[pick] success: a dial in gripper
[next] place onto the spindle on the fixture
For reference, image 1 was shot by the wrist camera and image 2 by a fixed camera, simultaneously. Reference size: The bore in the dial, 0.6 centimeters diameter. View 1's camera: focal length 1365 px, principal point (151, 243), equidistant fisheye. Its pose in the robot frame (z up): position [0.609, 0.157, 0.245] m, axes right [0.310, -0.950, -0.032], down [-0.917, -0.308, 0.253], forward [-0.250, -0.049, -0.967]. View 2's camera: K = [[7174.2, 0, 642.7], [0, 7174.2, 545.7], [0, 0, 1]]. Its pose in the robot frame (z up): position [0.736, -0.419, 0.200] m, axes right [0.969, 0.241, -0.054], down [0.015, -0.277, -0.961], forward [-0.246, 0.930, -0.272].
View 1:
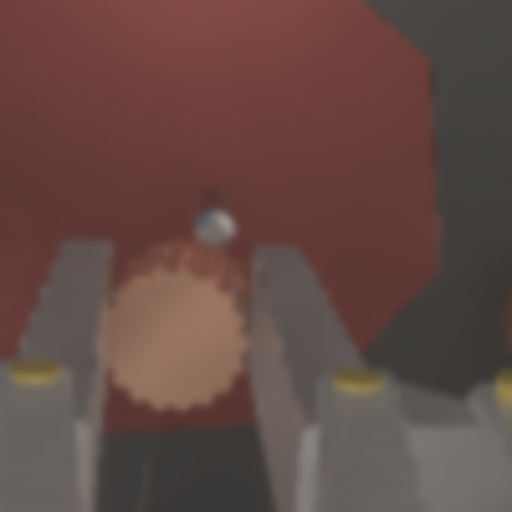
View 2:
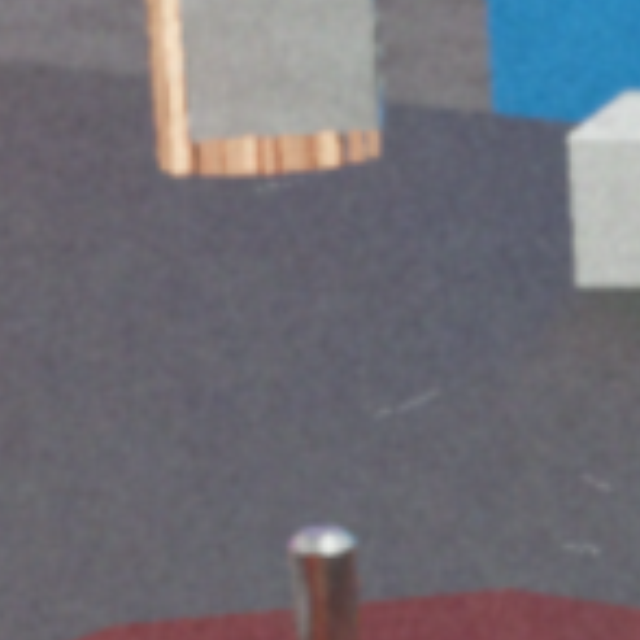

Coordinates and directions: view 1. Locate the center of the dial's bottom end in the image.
(186, 303)

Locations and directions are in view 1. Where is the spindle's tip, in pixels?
(214, 231)

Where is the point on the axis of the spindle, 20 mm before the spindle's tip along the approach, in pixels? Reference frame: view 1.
(216, 265)

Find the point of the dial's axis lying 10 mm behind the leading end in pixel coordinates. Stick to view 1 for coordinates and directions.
(178, 326)

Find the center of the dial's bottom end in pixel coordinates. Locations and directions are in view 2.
(269, 160)

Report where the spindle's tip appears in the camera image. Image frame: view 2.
(321, 531)

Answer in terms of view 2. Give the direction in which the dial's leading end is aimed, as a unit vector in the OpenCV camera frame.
[0.06, 0.98, 0.17]

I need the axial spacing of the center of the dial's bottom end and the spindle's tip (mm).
31.4

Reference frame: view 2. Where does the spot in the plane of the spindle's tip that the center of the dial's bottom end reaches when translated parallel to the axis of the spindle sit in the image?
(294, 520)

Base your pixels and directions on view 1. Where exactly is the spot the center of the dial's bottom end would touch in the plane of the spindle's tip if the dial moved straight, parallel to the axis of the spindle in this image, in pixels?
(188, 244)

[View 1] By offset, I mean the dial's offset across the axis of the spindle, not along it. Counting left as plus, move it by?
-4.1 mm

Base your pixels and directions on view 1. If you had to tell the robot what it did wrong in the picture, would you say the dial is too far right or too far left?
I'd say it's too far left.

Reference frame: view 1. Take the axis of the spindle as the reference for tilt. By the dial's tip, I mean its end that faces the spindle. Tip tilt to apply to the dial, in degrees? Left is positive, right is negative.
+6°

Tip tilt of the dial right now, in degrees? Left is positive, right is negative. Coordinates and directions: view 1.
-6°

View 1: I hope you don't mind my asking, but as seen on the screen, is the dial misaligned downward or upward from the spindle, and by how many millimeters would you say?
Downward, 2.2 mm

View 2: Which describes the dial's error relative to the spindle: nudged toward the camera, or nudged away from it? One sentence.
It's nudged away from the camera.

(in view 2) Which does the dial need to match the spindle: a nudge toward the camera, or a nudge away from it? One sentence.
It needs a nudge toward the camera.
